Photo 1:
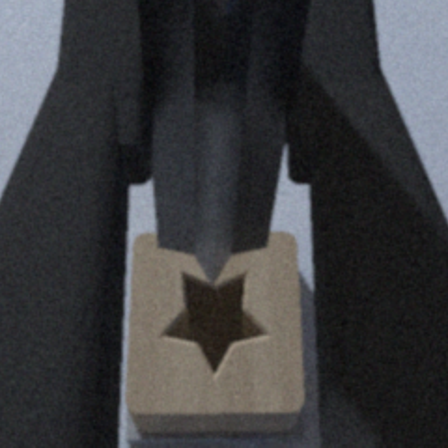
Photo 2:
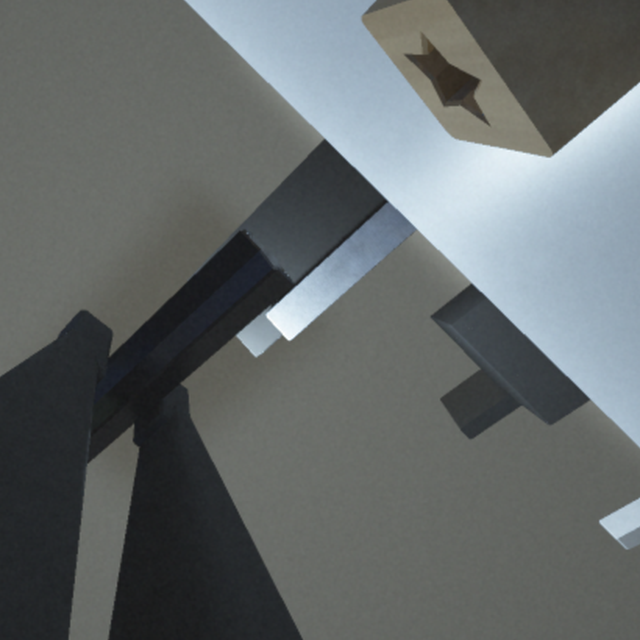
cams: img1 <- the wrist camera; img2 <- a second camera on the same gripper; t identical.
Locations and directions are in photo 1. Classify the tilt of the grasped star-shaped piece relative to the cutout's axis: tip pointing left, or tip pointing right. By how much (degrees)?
Left, 1°

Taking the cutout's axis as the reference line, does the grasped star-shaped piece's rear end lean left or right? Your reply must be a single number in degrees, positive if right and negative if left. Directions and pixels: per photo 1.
1

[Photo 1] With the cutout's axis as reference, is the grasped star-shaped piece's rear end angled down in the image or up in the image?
Up

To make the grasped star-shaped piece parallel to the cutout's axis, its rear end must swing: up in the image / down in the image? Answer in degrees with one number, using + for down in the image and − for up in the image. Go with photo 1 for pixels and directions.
2

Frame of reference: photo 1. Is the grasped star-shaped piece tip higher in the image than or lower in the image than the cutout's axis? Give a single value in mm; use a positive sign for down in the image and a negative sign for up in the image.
-2
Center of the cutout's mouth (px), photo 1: (215, 318)
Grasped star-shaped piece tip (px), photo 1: (212, 231)
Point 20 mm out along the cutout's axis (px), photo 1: (214, 279)
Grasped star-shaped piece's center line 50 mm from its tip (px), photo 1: (222, 15)
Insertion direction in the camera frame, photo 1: [-0.02, 0.54, 0.84]
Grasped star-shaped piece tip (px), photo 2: (267, 252)
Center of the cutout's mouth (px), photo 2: (447, 80)
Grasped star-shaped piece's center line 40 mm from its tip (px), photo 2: (115, 392)
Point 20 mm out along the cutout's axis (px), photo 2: (338, 187)
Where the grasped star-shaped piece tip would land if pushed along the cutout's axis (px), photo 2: (442, 81)
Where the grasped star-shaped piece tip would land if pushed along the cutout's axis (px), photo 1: (214, 307)

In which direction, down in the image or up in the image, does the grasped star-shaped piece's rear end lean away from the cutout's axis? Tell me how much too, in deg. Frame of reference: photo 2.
Up, 2°
